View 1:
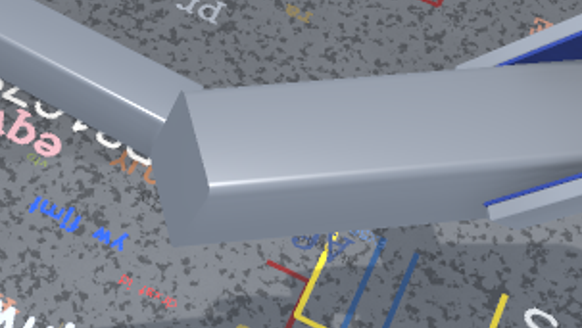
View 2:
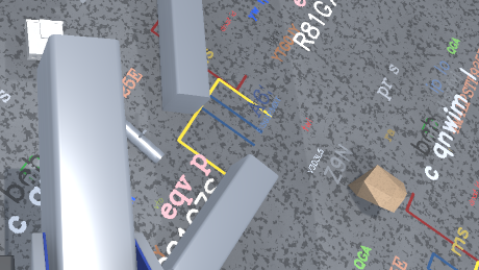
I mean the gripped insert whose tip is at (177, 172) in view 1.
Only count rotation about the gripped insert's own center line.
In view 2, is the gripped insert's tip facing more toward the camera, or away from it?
Away
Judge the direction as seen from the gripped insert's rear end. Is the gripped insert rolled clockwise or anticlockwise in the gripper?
Clockwise
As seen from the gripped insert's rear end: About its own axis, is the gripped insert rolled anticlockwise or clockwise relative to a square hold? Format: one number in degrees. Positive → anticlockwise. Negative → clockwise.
-9.5
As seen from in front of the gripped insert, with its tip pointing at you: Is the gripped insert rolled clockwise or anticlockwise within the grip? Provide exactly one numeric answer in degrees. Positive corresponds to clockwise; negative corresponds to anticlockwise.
-9.5
